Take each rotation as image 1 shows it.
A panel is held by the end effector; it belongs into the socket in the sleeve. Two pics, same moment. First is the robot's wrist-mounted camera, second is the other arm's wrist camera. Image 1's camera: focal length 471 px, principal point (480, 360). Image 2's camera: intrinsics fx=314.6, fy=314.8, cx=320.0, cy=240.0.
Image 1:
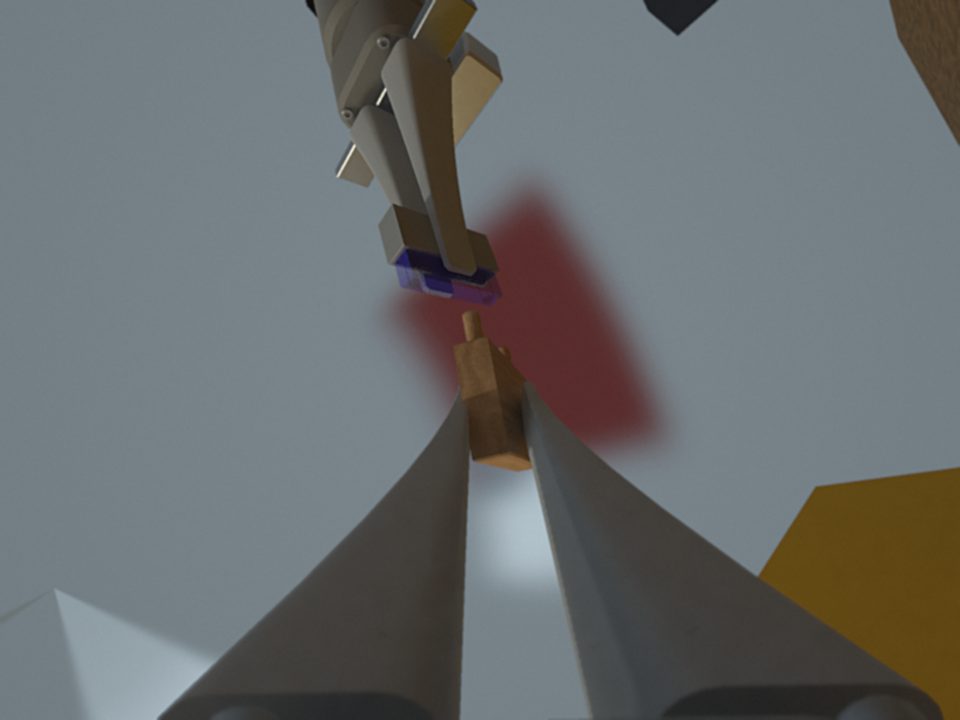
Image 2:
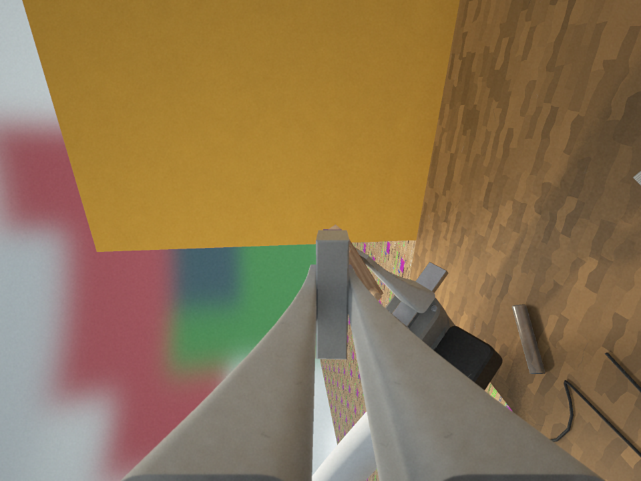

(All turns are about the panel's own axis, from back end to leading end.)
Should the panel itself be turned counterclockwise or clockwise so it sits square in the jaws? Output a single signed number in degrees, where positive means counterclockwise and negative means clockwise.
-18

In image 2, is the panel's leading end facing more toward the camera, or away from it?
toward
